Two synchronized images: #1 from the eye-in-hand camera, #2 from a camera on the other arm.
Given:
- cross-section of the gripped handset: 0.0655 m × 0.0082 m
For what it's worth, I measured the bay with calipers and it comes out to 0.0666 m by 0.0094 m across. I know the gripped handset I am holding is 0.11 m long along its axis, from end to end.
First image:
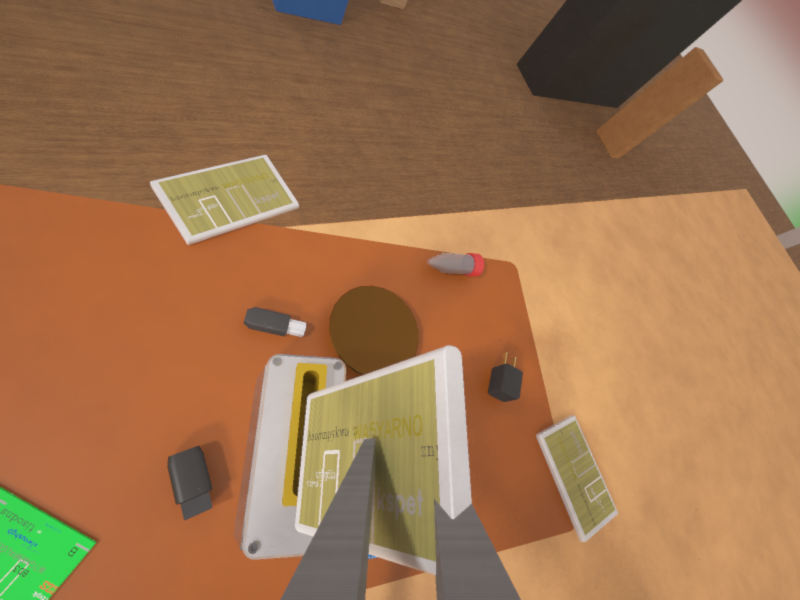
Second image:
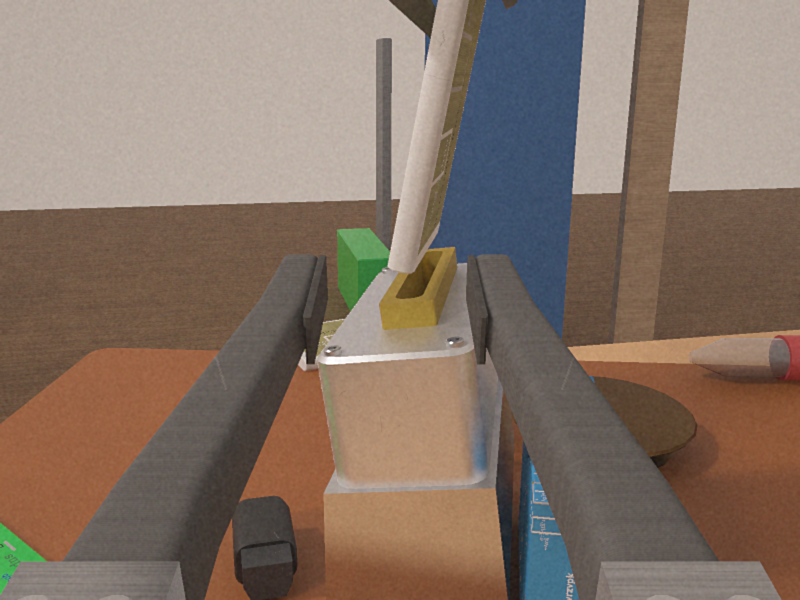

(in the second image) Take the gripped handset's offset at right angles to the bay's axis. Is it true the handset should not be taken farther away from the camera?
No
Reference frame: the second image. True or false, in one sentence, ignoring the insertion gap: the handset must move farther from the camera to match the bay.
True, it must move farther from the camera.
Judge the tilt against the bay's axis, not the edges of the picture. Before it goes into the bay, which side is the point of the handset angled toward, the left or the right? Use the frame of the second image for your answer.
It's angled toward the left.
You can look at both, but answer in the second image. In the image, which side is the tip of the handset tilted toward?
Left
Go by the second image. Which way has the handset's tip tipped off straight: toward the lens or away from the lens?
Away from the lens, by 3°.
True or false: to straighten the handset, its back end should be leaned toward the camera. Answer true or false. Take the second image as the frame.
false
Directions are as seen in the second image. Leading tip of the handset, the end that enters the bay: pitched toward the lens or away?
Away
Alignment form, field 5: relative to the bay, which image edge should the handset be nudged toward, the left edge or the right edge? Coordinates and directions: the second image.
Right edge
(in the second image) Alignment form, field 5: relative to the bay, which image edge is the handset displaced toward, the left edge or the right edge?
Left edge
